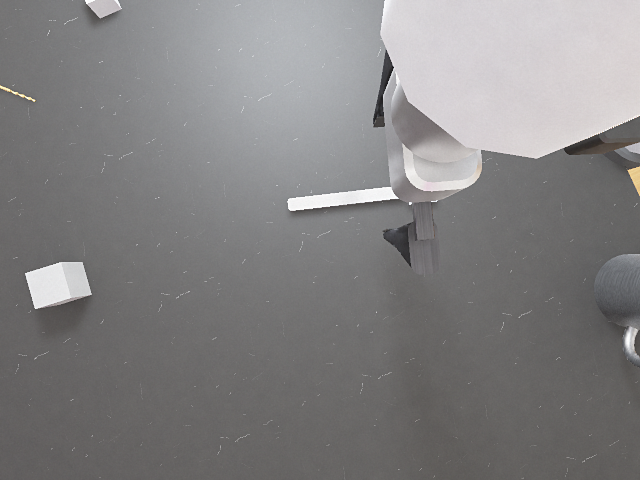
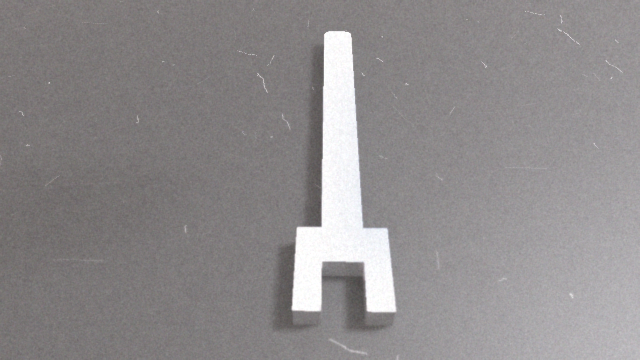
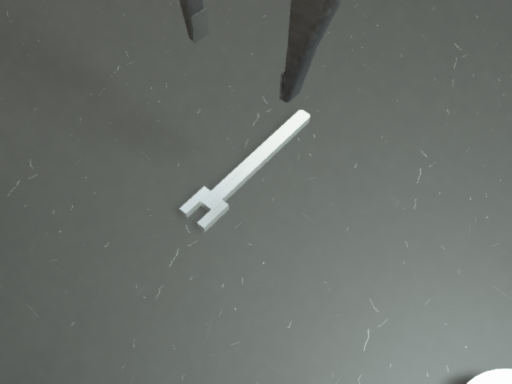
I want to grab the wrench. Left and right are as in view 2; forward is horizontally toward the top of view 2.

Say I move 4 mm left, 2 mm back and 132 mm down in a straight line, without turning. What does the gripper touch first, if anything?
The table
